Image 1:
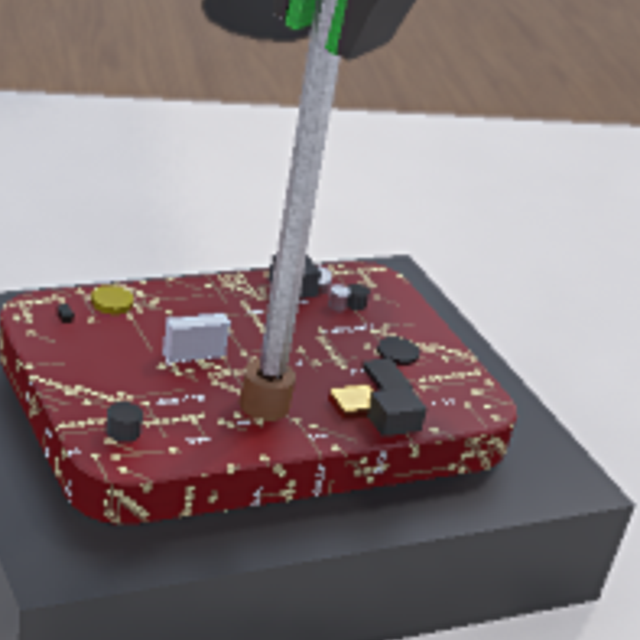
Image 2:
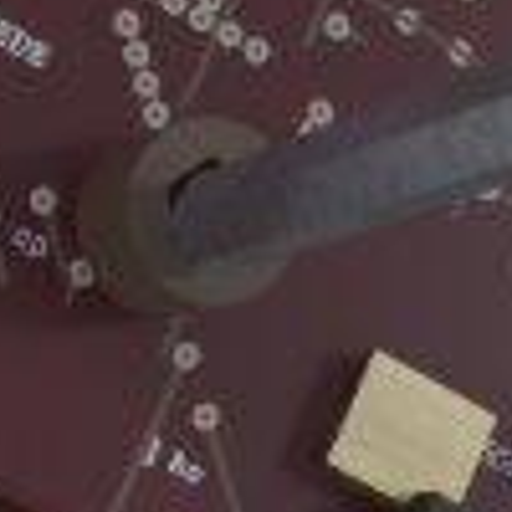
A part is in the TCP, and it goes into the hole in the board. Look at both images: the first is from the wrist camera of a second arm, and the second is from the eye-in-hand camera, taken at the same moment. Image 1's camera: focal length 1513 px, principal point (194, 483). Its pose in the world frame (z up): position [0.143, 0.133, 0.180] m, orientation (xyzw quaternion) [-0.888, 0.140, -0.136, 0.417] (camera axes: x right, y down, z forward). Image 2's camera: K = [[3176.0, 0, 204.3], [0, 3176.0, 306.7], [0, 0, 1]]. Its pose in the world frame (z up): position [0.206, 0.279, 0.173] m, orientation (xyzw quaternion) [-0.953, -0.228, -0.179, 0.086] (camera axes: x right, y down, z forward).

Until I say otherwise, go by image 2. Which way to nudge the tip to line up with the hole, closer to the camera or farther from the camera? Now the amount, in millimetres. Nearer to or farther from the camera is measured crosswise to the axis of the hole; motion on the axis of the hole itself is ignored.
1 mm farther

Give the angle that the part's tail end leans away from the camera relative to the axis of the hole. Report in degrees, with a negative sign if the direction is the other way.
1

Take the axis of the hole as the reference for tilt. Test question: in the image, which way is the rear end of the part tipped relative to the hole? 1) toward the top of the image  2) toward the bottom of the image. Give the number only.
1

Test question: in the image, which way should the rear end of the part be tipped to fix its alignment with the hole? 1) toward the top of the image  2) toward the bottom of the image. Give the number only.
2

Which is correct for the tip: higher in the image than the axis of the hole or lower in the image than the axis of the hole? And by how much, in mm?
1 mm lower

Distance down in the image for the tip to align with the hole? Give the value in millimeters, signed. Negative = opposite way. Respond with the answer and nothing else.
-1
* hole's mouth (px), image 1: (270, 373)
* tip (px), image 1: (272, 370)
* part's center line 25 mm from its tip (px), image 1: (294, 236)
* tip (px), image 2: (212, 223)
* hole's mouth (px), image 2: (214, 210)
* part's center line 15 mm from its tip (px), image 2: (352, 175)
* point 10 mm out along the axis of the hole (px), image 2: (303, 185)
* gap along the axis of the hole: 1 mm
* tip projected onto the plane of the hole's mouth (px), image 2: (201, 227)
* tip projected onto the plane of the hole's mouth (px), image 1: (271, 376)

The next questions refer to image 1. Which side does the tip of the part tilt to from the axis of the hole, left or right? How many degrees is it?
1° right

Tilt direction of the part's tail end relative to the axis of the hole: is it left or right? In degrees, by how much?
1° left

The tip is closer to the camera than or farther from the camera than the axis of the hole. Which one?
closer

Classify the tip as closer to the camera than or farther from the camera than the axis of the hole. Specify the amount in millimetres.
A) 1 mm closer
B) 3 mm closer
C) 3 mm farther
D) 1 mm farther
A
